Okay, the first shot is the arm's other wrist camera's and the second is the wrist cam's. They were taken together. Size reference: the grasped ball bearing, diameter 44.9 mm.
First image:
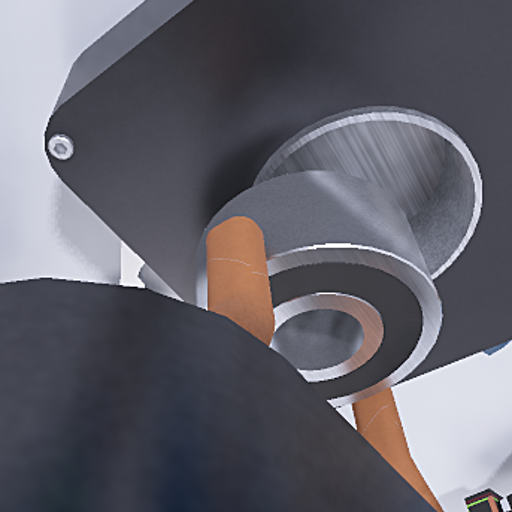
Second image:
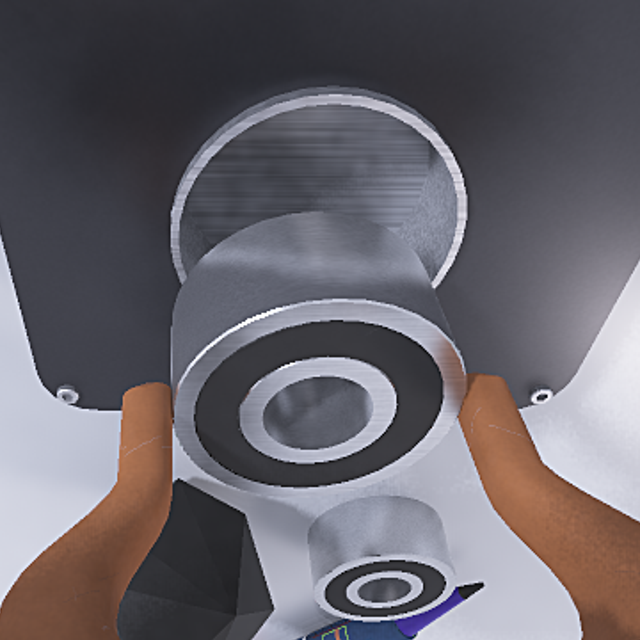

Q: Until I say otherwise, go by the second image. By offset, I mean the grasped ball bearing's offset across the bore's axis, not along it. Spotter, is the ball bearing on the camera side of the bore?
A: No
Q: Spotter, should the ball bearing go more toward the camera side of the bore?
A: Yes
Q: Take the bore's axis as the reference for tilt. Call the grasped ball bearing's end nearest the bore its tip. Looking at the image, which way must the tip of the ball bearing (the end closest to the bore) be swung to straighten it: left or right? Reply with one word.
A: right
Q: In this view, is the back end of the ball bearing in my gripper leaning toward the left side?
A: No
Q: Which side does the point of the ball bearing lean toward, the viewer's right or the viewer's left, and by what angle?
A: The viewer's left, 2.1°
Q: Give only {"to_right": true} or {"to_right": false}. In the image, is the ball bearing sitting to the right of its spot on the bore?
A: {"to_right": false}
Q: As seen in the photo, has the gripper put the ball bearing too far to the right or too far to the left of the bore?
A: It has put it too far to the left.
